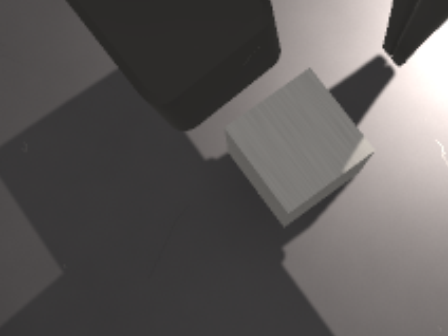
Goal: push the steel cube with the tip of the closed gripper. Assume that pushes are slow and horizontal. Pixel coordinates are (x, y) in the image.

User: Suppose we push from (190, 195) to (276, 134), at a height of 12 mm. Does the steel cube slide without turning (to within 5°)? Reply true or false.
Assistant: false
